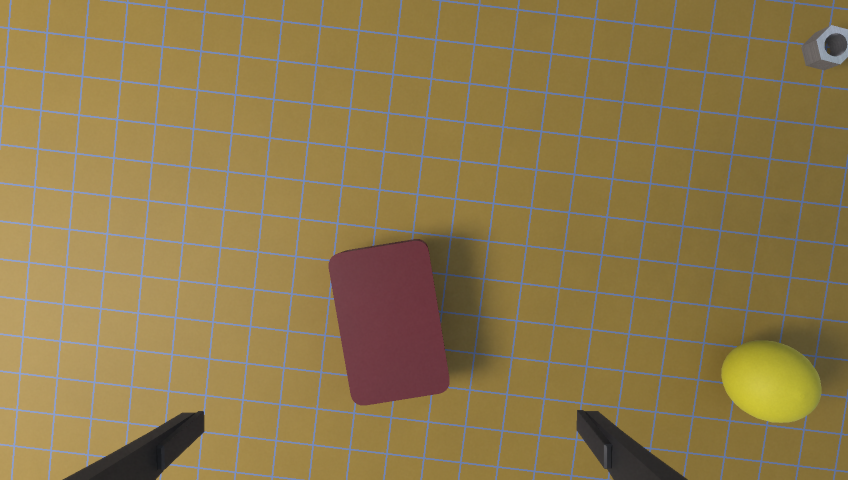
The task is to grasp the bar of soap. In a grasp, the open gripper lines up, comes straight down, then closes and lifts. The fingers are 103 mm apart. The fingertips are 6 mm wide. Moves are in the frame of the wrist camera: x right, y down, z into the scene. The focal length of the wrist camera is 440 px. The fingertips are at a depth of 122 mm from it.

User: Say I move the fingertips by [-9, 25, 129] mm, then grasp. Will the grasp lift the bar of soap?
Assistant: Yes

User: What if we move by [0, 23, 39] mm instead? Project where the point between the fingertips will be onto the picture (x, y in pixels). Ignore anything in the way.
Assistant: [398, 439]

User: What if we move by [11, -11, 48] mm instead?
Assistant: [428, 340]
